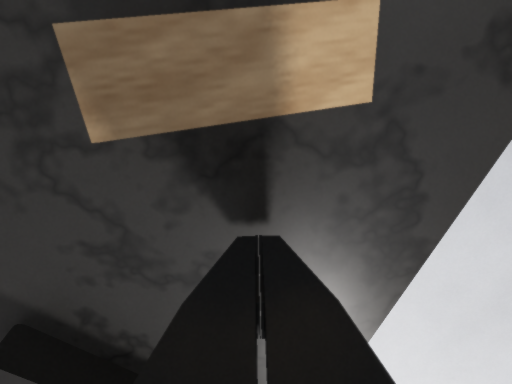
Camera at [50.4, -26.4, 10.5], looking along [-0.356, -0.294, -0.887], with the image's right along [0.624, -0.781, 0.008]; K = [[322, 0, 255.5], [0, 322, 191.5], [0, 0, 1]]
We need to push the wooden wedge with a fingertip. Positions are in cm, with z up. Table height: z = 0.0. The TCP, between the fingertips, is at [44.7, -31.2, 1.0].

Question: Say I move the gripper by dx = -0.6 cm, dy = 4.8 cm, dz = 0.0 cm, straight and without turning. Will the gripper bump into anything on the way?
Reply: No.

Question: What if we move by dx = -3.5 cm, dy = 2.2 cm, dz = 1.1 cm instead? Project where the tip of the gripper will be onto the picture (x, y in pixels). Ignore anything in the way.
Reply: [149, 301]

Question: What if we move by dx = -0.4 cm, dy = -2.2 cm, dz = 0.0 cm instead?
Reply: [296, 284]

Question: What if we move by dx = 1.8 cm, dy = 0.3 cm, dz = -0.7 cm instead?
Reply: [284, 204]

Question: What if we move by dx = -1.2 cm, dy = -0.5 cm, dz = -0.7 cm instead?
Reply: [250, 265]
